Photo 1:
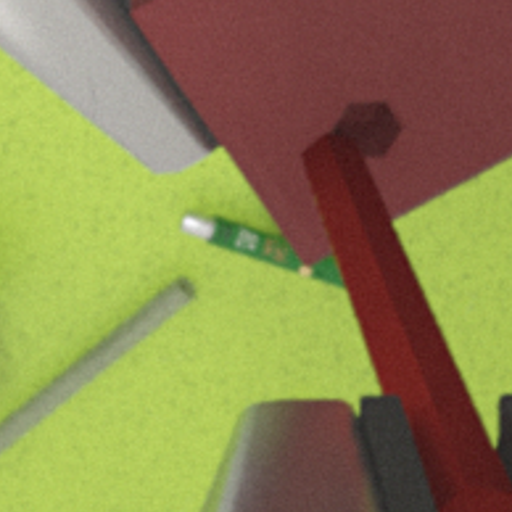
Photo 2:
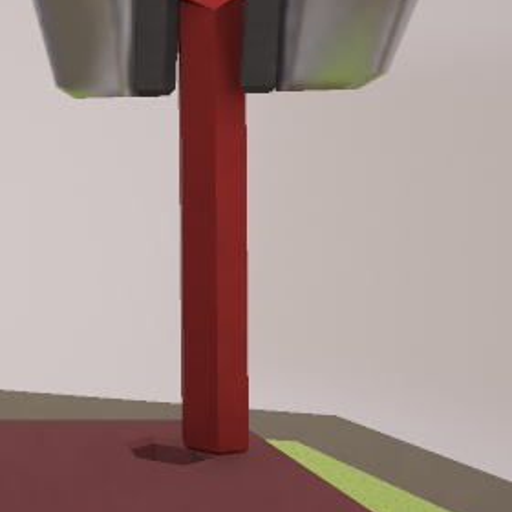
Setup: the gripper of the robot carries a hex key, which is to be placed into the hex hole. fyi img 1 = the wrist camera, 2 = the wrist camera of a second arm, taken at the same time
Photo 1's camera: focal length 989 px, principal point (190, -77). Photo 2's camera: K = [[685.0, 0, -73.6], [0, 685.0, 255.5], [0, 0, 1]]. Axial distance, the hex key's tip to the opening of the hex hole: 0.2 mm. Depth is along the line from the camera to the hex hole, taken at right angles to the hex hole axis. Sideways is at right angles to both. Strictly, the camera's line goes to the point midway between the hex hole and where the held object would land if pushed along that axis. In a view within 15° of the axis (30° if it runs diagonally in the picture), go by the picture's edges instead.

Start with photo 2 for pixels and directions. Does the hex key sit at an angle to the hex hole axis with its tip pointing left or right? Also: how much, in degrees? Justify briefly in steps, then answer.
Tip at (214, 446)
30 mm back along its center line: (210, 28)
If it were straight, that would be at (225, 23)
The difference has a component of 14.3 px left
At about 15.49 px/mm, that's 14.3 / 15.49 = 0.9 mm
Its rear end leans asin(0.9 / 30) = 2° that way, so its tip points right
So: right, 2°

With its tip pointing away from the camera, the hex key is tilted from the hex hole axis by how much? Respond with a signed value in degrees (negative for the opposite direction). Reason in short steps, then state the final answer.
If it were straight, the hex key would be seen about 72° from end-on
It's seen about 74° from end-on
Its rear end leans 74 - 72 = 2° away from the camera, so its tip points toward the camera
So: -2

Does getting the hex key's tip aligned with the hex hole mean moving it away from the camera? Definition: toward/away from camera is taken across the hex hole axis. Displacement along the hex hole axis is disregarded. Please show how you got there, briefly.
Photo 2: tip at (214, 446), hex hole at (167, 449)
Photo 1: tip at (330, 157), hex hole at (369, 133)
Let g be the gap along the axis, d the offset away from photo 2's camera, and s the offset to the right in photo 2
s ≈ 3.1 mm
In photo 2 it looks 0.6 mm out along the axis: 0.95 g + 0.31 d - 0.01 s = 0.6
In photo 1 it looks 0.5 mm out along the axis: 0.54 g + 0.82 d - 0.2 s = 0.5
Solving: g = 0.3 mm, d = 1.2 mm
So: no

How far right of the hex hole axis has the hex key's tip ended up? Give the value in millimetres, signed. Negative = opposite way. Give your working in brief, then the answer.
Tip at (214, 446), hex hole at (167, 449)
Gap along the axis ≈ 0.2 mm
Pushed straight in, it lands at (214, 449)
Its miss has a component of 46.8 px right
Scale that way ≈ 14.93 px/mm
Offset = 46.8 / 14.93 = 3.1 mm
So: 3.1

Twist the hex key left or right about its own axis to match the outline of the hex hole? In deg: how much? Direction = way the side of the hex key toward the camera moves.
right, 16°

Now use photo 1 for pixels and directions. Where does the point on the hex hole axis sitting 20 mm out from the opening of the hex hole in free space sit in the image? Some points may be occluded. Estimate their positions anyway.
(448, 316)

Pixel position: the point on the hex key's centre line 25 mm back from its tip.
(436, 425)

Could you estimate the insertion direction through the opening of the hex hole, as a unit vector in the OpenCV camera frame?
[-0.05, -0.31, 0.95]

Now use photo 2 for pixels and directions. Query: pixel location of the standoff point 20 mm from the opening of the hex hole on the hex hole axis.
(173, 171)

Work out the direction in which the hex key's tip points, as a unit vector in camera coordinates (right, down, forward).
[0.02, 1.00, 0.02]

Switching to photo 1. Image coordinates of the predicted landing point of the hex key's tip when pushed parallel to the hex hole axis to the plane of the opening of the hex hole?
(330, 155)

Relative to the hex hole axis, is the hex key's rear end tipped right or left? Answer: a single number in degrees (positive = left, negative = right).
-1
